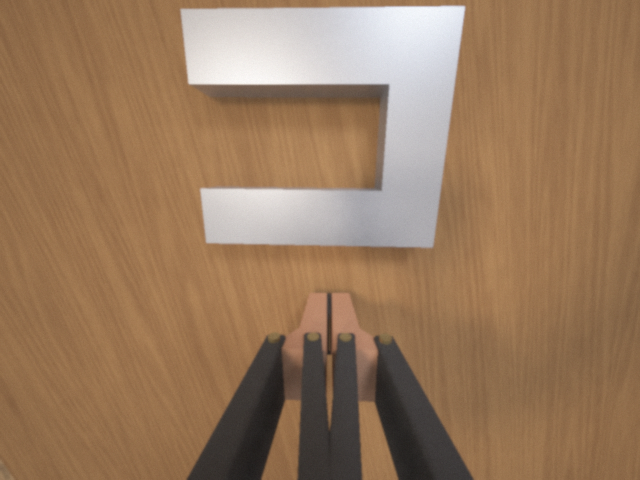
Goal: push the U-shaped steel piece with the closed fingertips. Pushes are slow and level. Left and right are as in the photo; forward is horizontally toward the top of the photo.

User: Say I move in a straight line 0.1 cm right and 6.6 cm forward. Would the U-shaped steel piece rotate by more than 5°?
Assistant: No

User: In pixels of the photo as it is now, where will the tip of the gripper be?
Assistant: (333, 192)

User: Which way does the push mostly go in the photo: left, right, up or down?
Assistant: up

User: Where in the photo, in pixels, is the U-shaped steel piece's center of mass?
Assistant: (334, 142)
